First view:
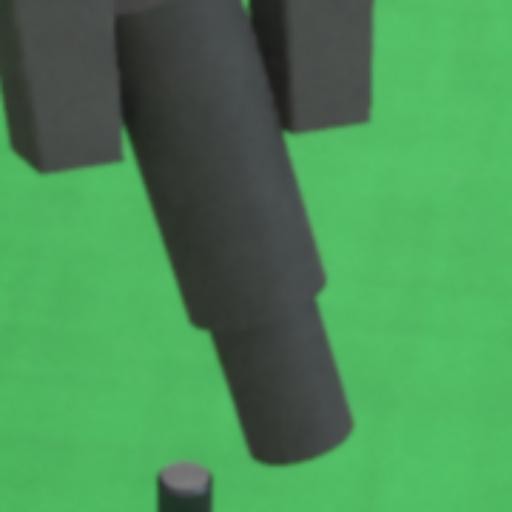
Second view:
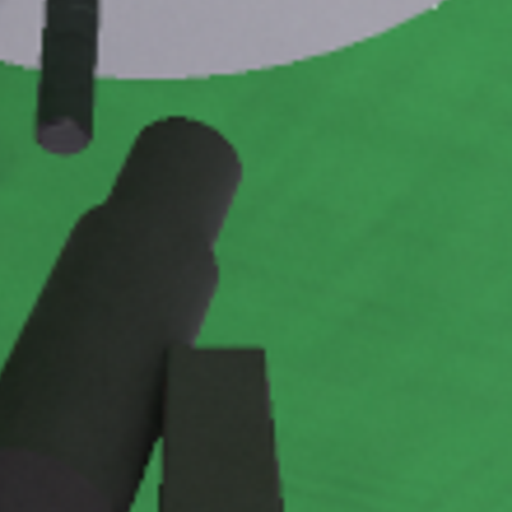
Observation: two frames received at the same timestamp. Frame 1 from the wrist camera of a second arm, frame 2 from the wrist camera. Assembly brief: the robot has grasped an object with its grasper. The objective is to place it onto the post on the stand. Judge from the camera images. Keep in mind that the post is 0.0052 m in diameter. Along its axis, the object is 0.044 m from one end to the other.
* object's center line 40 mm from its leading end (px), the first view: [171, 27]
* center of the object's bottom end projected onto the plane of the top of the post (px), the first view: [301, 457]
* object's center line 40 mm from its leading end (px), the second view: [47, 479]
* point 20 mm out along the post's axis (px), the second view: [48, 332]
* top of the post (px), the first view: [185, 475]
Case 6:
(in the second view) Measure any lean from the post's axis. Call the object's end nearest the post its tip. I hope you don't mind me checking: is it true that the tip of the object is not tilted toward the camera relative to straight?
Yes
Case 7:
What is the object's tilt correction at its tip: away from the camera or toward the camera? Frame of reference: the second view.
The tip needs 16° toward the camera.
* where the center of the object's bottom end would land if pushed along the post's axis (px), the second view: [187, 145]
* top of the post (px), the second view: [62, 140]
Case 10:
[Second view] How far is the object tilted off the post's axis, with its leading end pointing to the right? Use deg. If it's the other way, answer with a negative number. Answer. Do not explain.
15
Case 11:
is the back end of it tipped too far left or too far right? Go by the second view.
left
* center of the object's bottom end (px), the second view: [187, 162]
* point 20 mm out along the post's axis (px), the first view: [189, 287]
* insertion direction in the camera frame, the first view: [-0.02, 0.79, 0.61]
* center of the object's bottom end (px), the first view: [302, 440]
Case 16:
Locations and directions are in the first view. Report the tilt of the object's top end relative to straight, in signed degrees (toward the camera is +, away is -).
-10°
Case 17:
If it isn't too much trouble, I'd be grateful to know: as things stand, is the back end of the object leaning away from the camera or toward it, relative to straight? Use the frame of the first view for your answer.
Away
